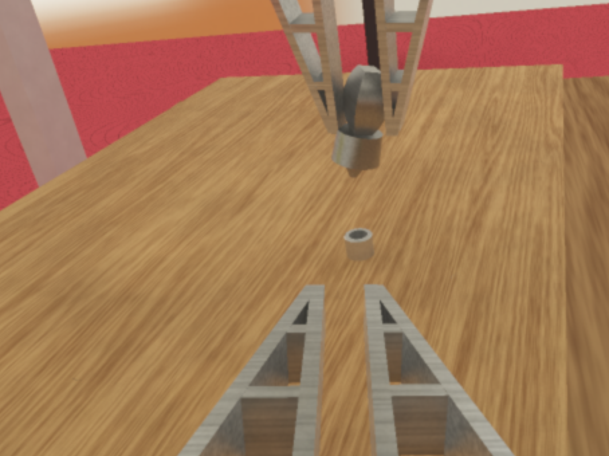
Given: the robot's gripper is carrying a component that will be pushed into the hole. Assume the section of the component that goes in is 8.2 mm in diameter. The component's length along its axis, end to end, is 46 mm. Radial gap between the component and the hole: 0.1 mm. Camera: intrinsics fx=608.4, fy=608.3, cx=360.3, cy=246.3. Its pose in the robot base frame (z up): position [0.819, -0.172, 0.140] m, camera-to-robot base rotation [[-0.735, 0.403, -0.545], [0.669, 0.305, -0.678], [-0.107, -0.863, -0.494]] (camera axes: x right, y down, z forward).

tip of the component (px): (353, 176)
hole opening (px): (358, 234)
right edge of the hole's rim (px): (367, 233)
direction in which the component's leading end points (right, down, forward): [-0.15, 0.87, 0.47]
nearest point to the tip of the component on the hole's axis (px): (351, 178)
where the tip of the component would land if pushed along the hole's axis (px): (360, 232)

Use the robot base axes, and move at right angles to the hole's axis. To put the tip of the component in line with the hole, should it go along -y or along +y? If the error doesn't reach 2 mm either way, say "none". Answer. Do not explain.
none

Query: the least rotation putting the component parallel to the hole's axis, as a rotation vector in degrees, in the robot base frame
[9, 12, 0]

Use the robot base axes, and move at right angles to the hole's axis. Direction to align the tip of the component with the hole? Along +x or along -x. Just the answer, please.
+x

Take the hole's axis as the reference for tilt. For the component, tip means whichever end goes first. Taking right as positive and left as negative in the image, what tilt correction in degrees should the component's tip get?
15°

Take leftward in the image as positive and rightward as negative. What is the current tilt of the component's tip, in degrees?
15°

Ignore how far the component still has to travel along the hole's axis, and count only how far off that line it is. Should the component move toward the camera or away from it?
toward

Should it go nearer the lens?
Yes

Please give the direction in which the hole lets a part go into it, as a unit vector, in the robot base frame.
[0.00, 0.00, -1.00]
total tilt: 15 degrees
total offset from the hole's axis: 2.3 mm
